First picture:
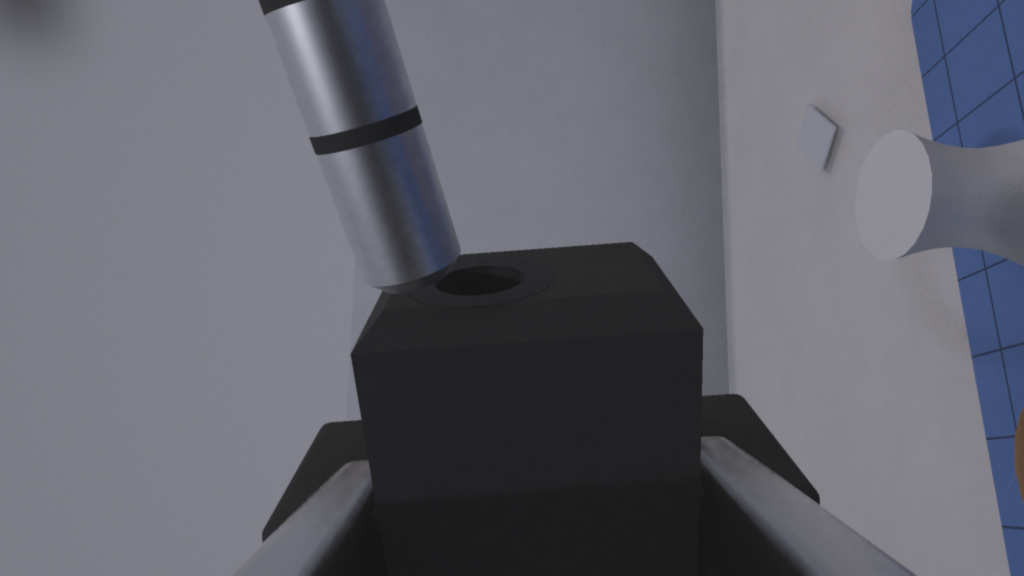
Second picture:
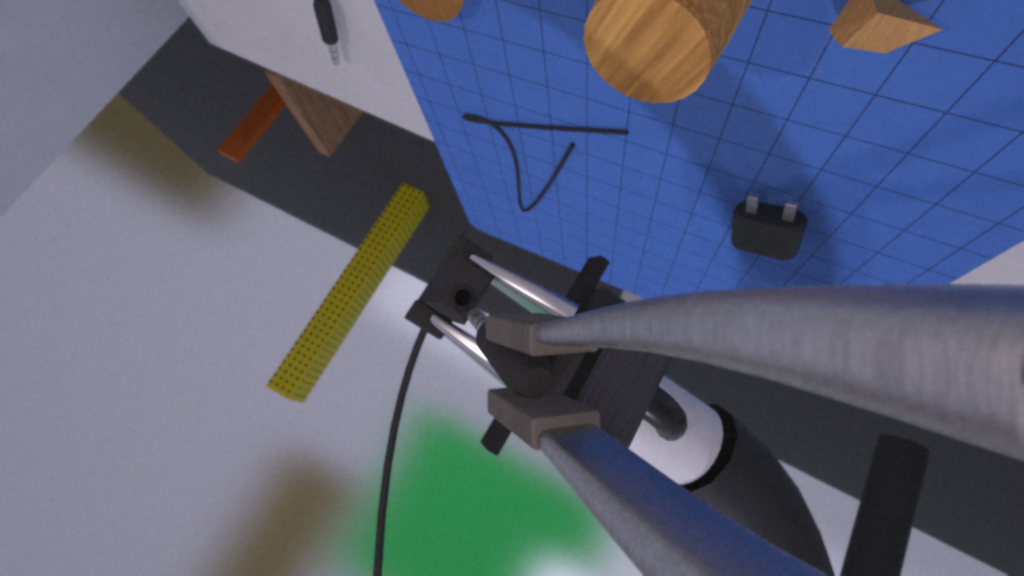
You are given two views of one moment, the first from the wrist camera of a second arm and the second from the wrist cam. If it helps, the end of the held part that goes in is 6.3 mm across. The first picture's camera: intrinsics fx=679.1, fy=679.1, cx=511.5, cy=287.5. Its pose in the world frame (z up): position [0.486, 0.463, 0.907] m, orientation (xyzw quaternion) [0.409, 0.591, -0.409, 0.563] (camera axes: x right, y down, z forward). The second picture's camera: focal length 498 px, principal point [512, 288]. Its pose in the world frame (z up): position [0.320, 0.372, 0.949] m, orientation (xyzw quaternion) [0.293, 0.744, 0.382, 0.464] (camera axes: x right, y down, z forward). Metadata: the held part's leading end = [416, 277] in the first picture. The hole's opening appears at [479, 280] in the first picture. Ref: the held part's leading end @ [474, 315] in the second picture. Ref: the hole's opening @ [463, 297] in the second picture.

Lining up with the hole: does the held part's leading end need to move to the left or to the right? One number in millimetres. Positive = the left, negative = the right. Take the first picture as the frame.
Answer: -4.2
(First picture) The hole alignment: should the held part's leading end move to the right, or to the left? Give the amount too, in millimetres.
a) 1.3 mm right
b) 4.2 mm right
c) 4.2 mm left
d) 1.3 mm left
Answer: b
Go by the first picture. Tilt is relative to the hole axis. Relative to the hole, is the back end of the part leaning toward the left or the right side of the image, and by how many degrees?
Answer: Toward the left side, 11 degrees
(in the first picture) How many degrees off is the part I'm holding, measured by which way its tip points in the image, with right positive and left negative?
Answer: 11°
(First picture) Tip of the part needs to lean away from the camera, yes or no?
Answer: No
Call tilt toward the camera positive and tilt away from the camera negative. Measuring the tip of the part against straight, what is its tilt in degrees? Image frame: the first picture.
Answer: -2°
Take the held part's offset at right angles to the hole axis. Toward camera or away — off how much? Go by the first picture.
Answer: 6.5 mm toward the camera.
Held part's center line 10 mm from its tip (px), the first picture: [363, 120]
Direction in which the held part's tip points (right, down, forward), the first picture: [0.25, 0.90, 0.37]
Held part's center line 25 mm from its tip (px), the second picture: [491, 333]
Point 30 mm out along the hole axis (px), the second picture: [486, 300]
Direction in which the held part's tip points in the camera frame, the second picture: [-0.28, -0.19, 0.94]
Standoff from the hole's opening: 2.8 mm
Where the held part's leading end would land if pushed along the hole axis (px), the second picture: [472, 315]
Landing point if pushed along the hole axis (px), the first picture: [421, 319]
